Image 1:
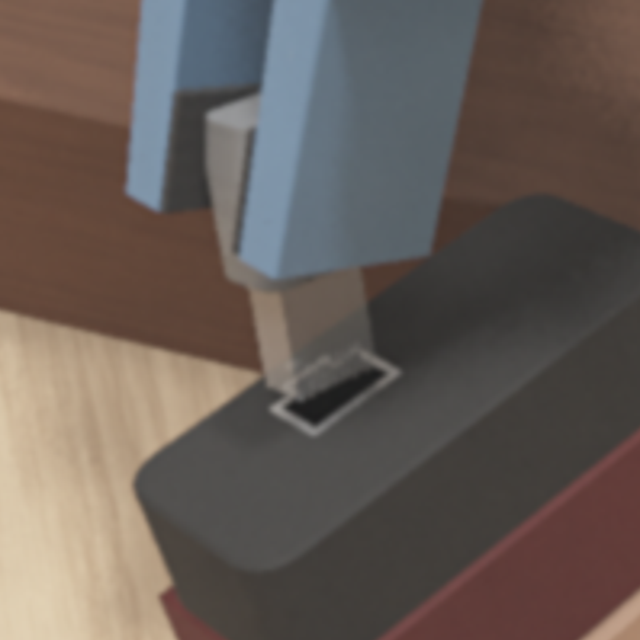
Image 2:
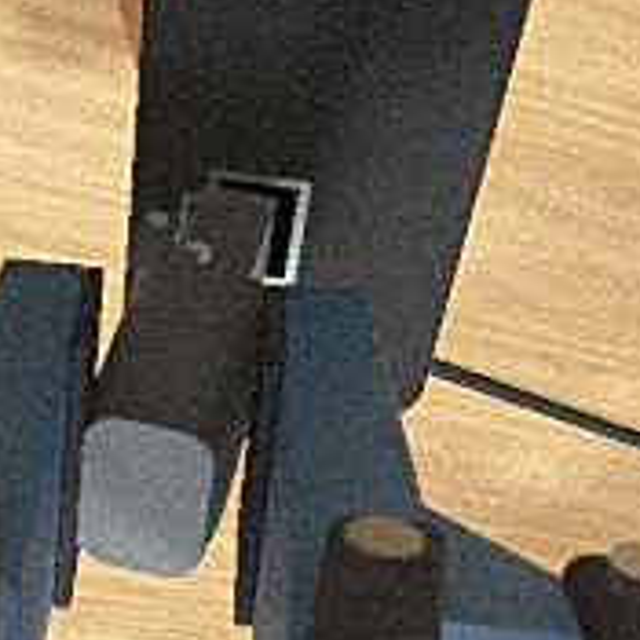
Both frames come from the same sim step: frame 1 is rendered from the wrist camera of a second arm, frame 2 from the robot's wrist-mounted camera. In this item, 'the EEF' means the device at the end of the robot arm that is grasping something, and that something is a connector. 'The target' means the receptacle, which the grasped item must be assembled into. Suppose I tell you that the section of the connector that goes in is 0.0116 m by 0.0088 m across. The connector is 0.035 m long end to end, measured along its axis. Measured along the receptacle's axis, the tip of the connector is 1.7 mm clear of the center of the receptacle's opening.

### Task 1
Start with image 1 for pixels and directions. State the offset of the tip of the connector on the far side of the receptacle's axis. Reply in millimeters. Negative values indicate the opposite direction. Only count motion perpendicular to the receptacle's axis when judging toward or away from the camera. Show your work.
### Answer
Image 1: tip at (321, 377), receptacle at (335, 390)
Image 2: tip at (232, 243), receptacle at (252, 229)
Let g be the gap along the axis, d the offset away from image 1's camera, and s the offset to the right in image 1
s ≈ -1.0 mm
In image 1 it looks 2.1 mm out along the axis: 0.8 g + 0.6 d = 2.1
In image 2 it looks -1.6 mm across the axis (right is positive): -0.89 d + 0.46 s = -1.6
Solving: g = 1.7 mm, d = 1.3 mm
Answer: 1.3
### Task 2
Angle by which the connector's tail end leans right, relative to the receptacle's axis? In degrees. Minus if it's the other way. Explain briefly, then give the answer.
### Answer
Tip at (321, 377)
10 mm back along its center line: (309, 302)
If it were straight, that would be at (299, 312)
The difference has a component of 12.3 px right
At about 8.44 px/mm, that's 12.3 / 8.44 = 1.5 mm
Its tail end leans asin(1.5 / 10) = 9° that way, so its tip points left
Answer: 9
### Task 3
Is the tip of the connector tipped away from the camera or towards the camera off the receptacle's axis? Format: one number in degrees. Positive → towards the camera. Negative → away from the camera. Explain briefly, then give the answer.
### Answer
Tip at (321, 377)
10 mm back along its center line: (309, 302)
If it were straight, that would be at (299, 312)
The difference has a component of 9.0 px away from the camera
At about 4.71 px/mm, that's 9.0 / 4.71 = 1.9 mm
Its tail end leans asin(1.9 / 10) = 11° that way, so its tip points towards the camera
Answer: 11
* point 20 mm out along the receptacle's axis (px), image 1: (290, 259)
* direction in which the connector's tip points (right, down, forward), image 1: [0.13, 0.92, 0.36]
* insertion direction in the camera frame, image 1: [0.24, 0.81, 0.54]
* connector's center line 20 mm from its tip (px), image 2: (185, 379)
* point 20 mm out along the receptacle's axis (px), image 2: (227, 404)
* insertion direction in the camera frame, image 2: [0.16, -0.79, 0.60]
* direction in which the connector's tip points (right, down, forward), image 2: [0.25, -0.62, 0.74]
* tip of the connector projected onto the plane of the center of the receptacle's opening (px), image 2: (234, 229)
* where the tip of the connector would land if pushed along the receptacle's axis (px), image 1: (325, 387)
